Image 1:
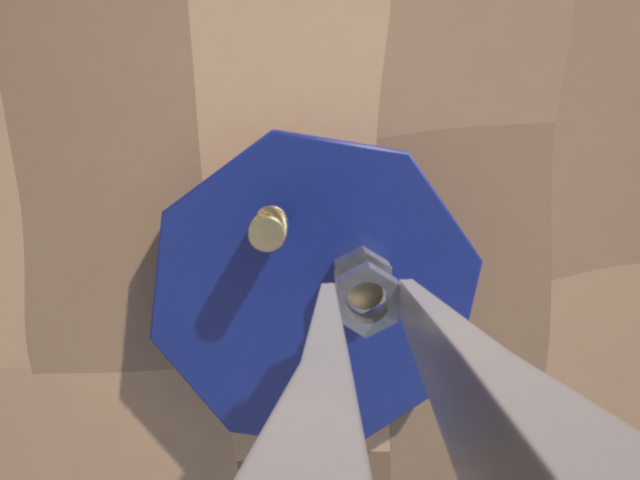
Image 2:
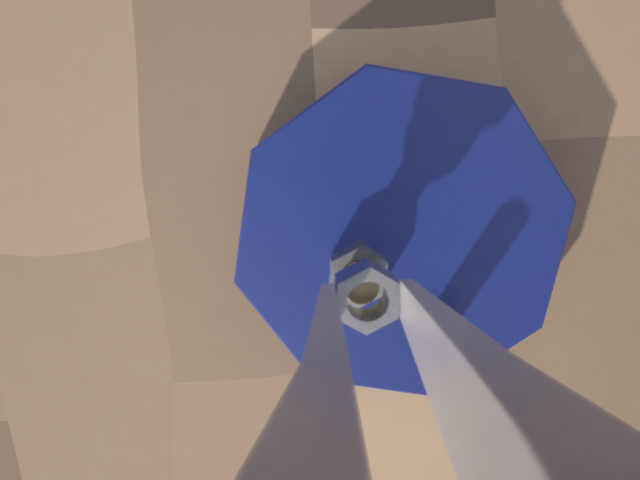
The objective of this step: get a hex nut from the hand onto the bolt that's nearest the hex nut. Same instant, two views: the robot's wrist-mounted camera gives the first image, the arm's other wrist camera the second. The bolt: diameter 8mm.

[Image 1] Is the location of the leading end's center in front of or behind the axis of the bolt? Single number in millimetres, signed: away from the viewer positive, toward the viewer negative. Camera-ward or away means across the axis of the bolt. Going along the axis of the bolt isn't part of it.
-0.1
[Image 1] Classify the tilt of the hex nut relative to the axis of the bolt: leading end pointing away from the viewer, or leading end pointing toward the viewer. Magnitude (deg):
Away, 4°
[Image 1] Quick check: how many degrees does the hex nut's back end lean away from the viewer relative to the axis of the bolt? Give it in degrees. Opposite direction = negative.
-4
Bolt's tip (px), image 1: (366, 293)
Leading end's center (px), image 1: (365, 294)
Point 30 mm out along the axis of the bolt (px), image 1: (385, 352)
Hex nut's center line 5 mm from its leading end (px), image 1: (367, 300)
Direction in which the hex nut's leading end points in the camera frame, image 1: [0.04, -0.17, 0.98]
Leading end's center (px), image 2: (363, 289)
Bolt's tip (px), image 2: (362, 288)
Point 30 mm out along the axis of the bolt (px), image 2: (380, 347)
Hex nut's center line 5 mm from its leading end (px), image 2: (366, 298)
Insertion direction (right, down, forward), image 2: [-0.02, -0.23, 0.97]
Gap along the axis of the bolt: 0.7 mm
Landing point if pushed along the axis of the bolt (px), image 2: (362, 288)
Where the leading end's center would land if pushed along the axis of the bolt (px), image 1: (365, 293)
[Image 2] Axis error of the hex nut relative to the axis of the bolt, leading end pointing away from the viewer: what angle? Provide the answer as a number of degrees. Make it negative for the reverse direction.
-4
